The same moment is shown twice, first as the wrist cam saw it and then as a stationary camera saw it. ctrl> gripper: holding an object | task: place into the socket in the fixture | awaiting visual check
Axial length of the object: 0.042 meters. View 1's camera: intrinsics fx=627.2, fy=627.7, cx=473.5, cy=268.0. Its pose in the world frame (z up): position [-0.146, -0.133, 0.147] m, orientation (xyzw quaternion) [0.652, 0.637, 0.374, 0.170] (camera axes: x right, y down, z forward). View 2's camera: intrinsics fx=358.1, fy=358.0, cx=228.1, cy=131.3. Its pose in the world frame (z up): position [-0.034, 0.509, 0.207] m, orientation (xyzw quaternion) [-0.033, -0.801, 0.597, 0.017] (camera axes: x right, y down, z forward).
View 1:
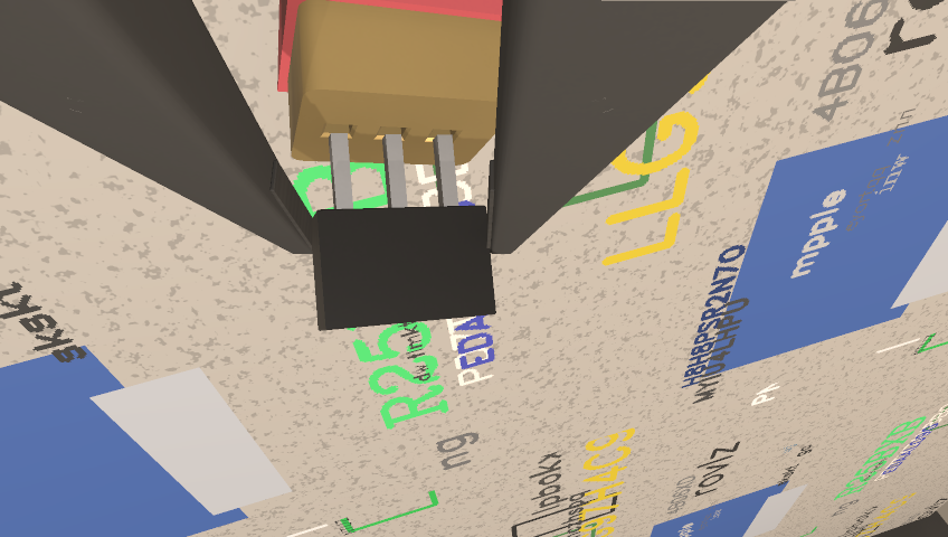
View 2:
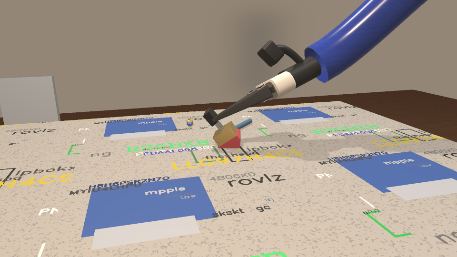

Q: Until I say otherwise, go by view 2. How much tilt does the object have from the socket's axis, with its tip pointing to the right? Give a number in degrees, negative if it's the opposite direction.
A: 6
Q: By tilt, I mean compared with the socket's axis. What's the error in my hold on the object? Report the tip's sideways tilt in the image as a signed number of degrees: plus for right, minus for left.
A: 6°
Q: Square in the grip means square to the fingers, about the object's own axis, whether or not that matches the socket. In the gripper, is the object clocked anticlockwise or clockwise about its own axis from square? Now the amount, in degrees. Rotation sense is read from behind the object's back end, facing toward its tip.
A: 21° clockwise
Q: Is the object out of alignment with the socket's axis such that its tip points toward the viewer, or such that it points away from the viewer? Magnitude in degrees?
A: 0°
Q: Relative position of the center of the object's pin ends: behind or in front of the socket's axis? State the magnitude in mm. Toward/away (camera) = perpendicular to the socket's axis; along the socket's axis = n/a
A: 0 mm
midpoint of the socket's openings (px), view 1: [392, 133]
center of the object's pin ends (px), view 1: [391, 136]
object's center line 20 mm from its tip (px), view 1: [399, 224]
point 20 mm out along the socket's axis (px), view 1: [399, 219]
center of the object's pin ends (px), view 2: [222, 128]
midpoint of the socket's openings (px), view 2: [222, 129]
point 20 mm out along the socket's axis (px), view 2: [215, 120]
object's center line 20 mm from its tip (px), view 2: [214, 120]
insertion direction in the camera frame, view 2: [0.57, 0.80, 0.20]
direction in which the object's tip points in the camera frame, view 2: [0.65, 0.73, 0.21]
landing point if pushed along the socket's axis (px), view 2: [222, 129]
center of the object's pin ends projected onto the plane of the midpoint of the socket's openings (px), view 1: [391, 133]
